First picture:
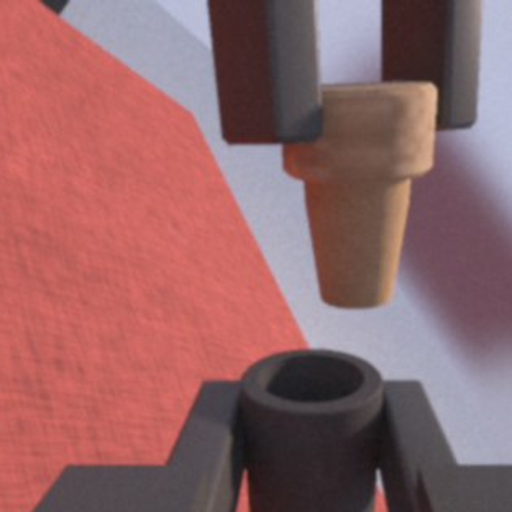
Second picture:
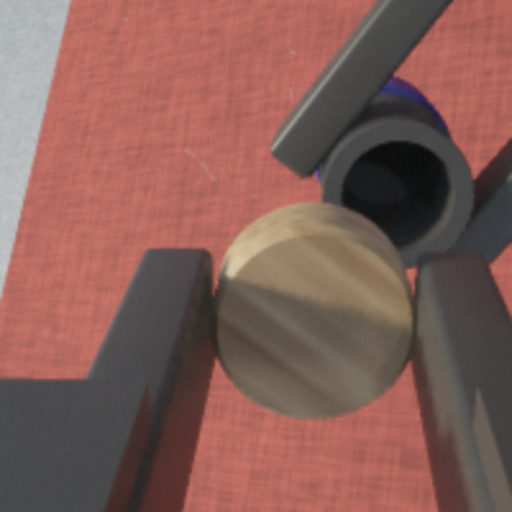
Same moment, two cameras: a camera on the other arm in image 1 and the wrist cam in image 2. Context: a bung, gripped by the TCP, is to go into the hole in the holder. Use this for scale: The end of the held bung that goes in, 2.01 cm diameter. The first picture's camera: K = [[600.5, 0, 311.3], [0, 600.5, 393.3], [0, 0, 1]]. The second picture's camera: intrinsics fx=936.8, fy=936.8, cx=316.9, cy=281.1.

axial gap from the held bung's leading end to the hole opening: 11.6 mm
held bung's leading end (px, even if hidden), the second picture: x=307, y=245
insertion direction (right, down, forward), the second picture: [0.00, -0.31, 0.95]
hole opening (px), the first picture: x=311, y=377
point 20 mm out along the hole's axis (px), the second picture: x=407, y=225
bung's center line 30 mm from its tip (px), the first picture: x=356, y=143

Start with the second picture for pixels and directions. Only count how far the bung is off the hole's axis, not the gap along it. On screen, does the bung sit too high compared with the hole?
No

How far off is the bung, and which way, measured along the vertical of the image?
5.9 mm toward the bottom
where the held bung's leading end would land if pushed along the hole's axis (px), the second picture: x=308, y=228
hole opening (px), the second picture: x=397, y=197
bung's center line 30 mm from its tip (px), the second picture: x=312, y=304
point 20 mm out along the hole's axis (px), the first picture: x=311, y=279

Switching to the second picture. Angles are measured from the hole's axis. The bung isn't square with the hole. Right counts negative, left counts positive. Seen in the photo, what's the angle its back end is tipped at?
-2.0°

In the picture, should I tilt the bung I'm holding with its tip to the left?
No
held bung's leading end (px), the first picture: x=355, y=296
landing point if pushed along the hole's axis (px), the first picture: x=354, y=346

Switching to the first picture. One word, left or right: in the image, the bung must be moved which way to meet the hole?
left

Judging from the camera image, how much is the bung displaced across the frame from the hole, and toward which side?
8.8 mm toward the right

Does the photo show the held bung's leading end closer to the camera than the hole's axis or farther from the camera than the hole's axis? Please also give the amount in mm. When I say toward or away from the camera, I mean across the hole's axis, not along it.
farther, 15.1 mm

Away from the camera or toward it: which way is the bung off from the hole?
away
